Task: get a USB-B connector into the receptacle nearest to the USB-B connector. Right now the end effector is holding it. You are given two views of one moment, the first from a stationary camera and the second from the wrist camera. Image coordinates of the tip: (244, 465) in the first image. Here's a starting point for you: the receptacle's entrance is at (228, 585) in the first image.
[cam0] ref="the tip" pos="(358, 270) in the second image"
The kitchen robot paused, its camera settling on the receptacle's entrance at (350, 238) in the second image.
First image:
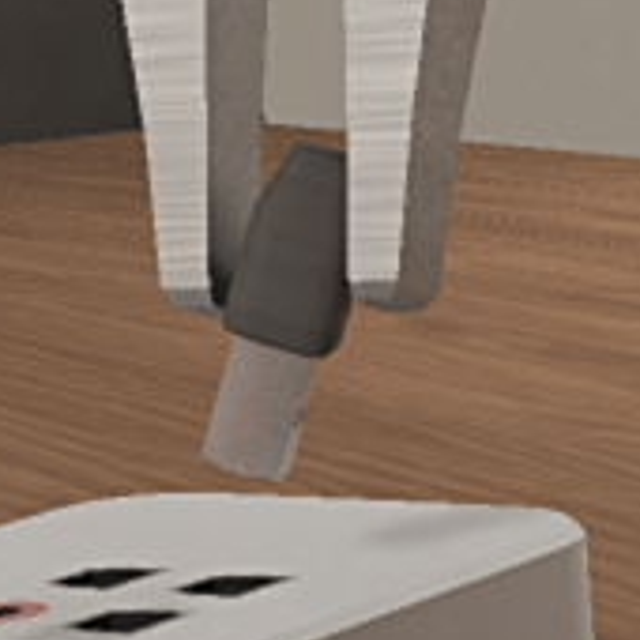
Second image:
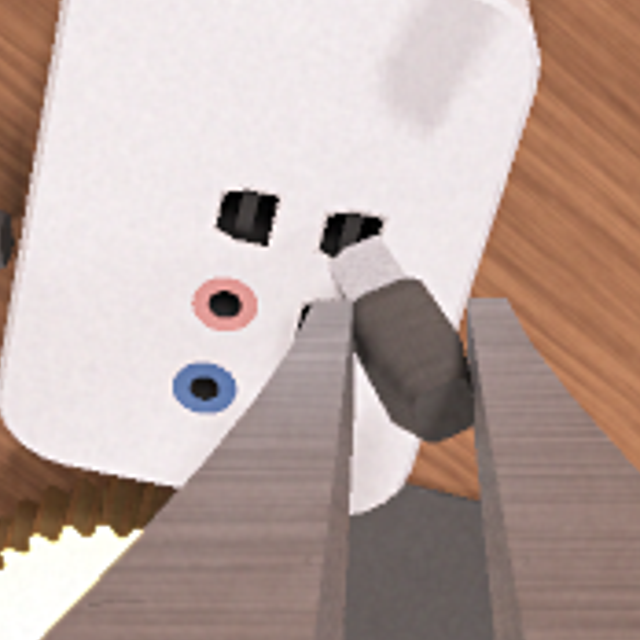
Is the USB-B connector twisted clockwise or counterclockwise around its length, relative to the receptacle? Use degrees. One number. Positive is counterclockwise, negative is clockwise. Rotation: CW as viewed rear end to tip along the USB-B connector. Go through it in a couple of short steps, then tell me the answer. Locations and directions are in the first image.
Across its tip, its midline runs from (205, 453) to (283, 477)
Matched to the receptacle, that would run from (213, 452) to (276, 479)
So it's rolled about 27° counterclockwise
Final answer: +27
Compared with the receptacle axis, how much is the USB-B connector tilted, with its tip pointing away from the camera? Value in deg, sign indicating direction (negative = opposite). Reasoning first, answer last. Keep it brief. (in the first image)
If it were straight, the USB-B connector would be seen about 81° from end-on
It's seen about 78° from end-on
Its rear end leans 81 - 78 = 3° toward the camera, so its tip points away from the camera
Final answer: +3
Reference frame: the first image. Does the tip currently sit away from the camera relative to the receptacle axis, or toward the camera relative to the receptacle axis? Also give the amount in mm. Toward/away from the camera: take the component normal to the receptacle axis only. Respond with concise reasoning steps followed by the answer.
The first image: tip at (244, 465), receptacle at (228, 585)
The second image: tip at (358, 270), receptacle at (350, 238)
Let g be the gap along the axis, d the offset away from the first image's camera, and s the offset to the right in the first image
s ≈ 2.3 mm
In the first image it looks 10.6 mm out along the axis: 0.98 g + 0.19 d = 10.6
In the second image it looks 3.9 mm out along the axis: 0.58 g - 0.73 d - 0.36 s = 3.9
Solving: g = 10.5 mm, d = 1.8 mm
Final answer: 1.8 mm away
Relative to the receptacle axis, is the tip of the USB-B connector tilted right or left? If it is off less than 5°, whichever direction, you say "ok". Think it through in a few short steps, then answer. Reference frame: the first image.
Tip at (244, 465)
20 mm back along its center line: (303, 253)
If it were straight, that would be at (226, 244)
The difference has a component of 76.5 px right
At about 11.27 px/mm, that's 76.5 / 11.27 = 6.8 mm
Its rear end leans asin(6.8 / 20) = 20° that way, so its tip points left
Final answer: Left
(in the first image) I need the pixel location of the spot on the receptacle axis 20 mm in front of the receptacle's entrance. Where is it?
(210, 364)
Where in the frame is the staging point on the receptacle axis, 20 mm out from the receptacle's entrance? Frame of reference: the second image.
(346, 336)
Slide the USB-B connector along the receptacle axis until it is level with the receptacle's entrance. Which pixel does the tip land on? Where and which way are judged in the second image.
(360, 222)
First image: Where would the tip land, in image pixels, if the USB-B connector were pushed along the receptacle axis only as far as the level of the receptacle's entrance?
(253, 579)
